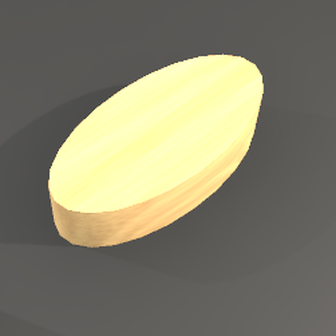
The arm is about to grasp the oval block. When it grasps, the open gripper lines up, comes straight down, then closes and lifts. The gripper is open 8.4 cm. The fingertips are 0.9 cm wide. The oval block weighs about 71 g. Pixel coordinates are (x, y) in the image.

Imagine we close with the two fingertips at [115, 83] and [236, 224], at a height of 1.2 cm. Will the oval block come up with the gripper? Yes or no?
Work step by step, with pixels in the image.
Way in: clear.
The fingers overlap it by 1.8 cm from their tips.
Width at the pads: 4.8 cm
Once gripped, the pads press on it head-on.
Weight: about 71 g
Center of mass: [158, 149], 0.6 cm horizontally from the middle of where it's gripped
The pads can hold that.
Answer: Yes
